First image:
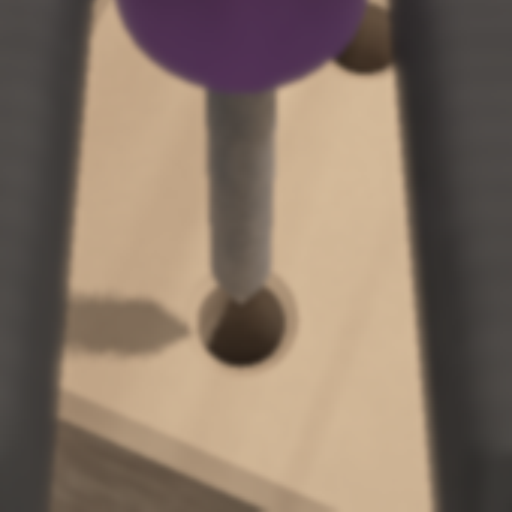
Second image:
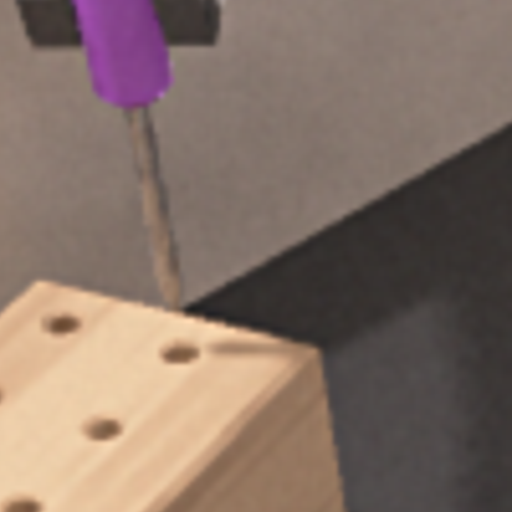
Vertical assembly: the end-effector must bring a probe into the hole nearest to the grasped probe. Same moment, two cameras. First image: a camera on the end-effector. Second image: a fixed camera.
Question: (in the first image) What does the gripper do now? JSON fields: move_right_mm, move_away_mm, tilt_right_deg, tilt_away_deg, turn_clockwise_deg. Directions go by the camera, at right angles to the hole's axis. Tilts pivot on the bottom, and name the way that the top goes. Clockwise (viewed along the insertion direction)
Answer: {"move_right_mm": 0.0, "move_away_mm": 0.9, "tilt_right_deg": 0, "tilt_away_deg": 0, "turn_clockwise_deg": 0}
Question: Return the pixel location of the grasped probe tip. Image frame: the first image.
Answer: (240, 298)
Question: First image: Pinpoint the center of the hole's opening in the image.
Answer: (241, 318)
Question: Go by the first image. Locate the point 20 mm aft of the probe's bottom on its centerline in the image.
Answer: (240, 149)
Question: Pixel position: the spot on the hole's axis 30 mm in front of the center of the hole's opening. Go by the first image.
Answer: (241, 92)
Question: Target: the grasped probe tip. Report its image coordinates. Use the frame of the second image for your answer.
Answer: (176, 314)
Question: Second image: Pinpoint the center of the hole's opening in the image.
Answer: (181, 350)
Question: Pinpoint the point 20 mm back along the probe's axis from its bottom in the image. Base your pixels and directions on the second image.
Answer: (153, 194)
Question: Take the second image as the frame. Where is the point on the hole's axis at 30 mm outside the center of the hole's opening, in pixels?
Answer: (147, 170)
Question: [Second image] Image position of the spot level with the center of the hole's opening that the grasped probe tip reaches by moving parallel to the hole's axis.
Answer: (182, 347)
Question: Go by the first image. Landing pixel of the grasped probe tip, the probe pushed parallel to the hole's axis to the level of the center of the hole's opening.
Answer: (240, 333)
